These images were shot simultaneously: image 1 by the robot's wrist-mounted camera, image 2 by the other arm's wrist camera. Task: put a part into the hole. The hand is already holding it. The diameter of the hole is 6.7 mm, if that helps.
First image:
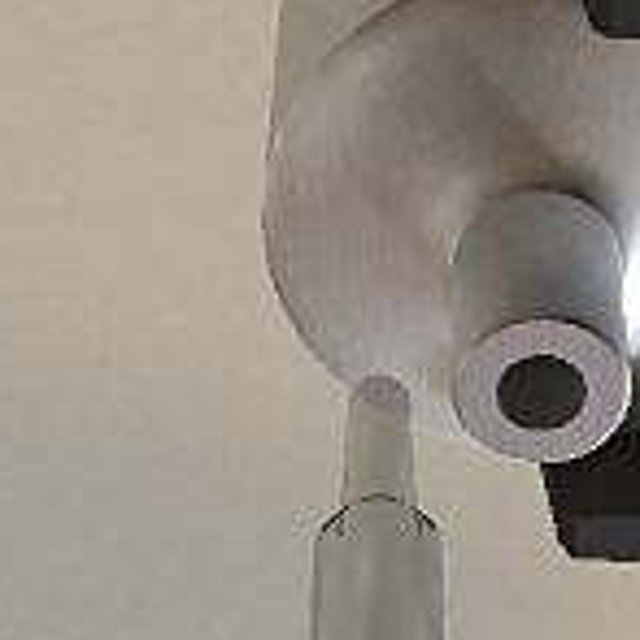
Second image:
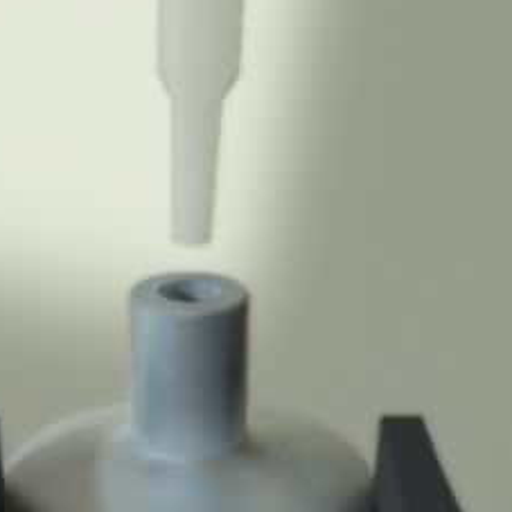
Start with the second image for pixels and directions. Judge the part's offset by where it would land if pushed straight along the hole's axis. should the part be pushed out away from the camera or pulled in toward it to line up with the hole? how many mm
pulled in toward the camera, 12 mm
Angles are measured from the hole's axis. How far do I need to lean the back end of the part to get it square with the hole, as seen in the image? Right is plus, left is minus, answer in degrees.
-2°
